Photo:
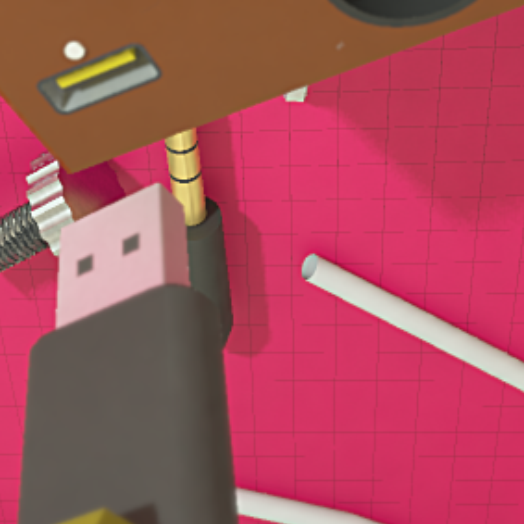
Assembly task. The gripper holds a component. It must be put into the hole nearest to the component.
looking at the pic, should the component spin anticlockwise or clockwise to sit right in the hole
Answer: clockwise
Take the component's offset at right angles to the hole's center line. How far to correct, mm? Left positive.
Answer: 2.5 mm
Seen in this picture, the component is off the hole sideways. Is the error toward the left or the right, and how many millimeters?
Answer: Toward the right, 2.5 mm
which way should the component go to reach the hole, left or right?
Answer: left
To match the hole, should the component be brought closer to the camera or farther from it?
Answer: Farther
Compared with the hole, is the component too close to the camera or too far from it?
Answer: Too close
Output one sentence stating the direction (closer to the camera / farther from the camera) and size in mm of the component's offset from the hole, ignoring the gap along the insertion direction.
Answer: The component is 1.2 mm closer to the camera.
